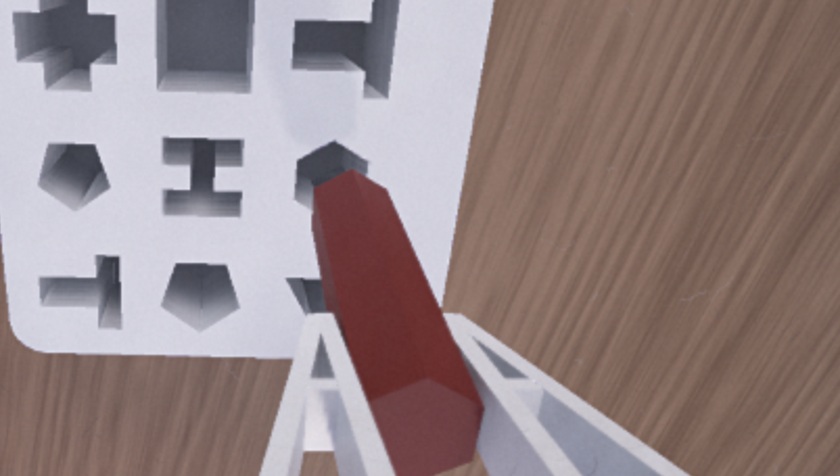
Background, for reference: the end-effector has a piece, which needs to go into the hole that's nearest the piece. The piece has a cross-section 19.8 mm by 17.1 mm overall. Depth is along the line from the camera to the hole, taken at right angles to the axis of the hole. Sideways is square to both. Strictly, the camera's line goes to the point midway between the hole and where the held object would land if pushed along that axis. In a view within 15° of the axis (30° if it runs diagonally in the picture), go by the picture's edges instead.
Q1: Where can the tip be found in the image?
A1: [348, 208]

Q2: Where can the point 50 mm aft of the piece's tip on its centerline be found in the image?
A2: [382, 319]

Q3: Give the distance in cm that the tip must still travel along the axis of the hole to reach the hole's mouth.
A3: 2.41 cm

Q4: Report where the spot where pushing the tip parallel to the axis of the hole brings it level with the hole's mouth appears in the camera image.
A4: [334, 180]

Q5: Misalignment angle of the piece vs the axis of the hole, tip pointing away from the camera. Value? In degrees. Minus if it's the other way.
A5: -4

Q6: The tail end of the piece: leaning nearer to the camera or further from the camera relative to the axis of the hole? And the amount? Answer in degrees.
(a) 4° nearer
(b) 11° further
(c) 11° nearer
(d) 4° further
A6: d

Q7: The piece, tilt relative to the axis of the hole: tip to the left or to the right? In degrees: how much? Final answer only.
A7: right, 4°

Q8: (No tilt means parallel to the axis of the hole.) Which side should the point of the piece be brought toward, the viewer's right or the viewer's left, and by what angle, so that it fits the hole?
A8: The viewer's left, 4°

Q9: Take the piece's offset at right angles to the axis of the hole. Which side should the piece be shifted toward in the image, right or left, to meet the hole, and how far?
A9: Left, 0.8 mm

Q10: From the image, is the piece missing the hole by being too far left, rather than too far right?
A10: No

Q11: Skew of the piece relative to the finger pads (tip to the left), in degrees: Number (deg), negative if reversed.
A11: -2
